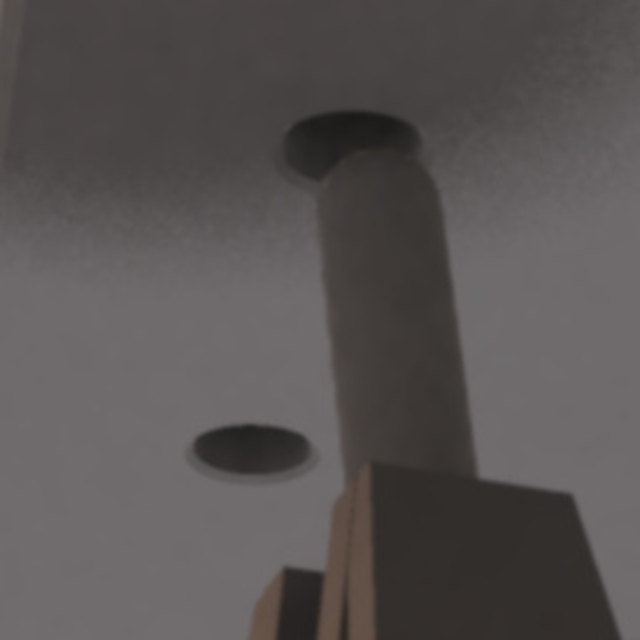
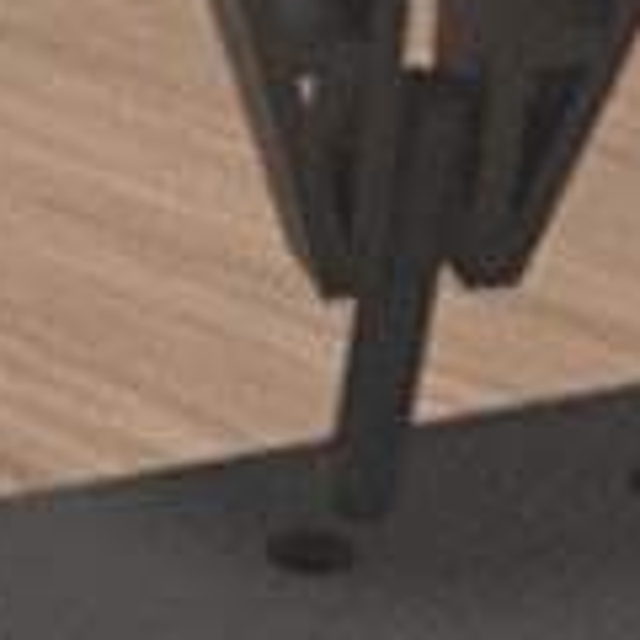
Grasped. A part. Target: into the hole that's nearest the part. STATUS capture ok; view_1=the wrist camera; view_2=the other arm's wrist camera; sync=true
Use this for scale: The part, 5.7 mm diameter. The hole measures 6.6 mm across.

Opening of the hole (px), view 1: (352, 156)
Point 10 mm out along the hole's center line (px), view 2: (319, 429)
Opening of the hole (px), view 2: (312, 550)
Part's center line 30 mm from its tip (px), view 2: (423, 145)
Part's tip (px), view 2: (356, 516)
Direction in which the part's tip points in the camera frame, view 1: [-0.10, -0.87, 0.48]

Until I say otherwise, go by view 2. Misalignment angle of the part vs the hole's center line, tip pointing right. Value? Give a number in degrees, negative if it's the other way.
-6
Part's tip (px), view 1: (372, 161)

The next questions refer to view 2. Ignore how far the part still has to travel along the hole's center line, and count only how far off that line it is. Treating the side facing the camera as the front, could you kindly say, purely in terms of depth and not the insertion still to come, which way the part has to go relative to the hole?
Toward the front

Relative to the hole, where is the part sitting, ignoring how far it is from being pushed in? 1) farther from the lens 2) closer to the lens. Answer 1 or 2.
1

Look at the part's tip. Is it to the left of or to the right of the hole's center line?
Right

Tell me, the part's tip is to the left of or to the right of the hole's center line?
Right

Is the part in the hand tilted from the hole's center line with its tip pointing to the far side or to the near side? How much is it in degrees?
Far side, 2 deg

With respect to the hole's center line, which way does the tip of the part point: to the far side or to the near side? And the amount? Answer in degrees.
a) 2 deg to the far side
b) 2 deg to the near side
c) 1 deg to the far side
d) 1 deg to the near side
a
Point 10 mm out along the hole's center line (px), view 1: (353, 346)
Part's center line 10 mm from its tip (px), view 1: (395, 352)
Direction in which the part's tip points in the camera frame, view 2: [-0.17, 0.83, 0.54]
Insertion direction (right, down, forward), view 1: [-0.01, -0.90, 0.44]
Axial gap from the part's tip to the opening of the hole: 2.4 mm
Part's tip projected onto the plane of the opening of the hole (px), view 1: (372, 117)
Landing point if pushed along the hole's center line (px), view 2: (354, 544)
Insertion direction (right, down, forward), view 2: [-0.07, 0.86, 0.51]
